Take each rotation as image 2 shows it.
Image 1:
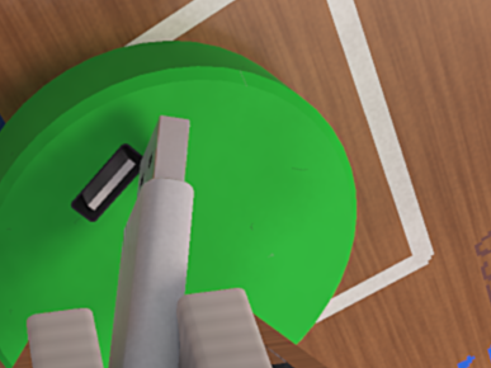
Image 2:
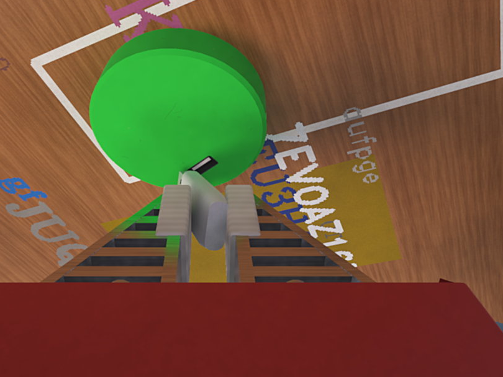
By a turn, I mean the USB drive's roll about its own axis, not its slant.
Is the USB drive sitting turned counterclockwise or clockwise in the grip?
Clockwise

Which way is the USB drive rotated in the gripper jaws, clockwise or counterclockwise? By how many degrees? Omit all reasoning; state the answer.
8° clockwise
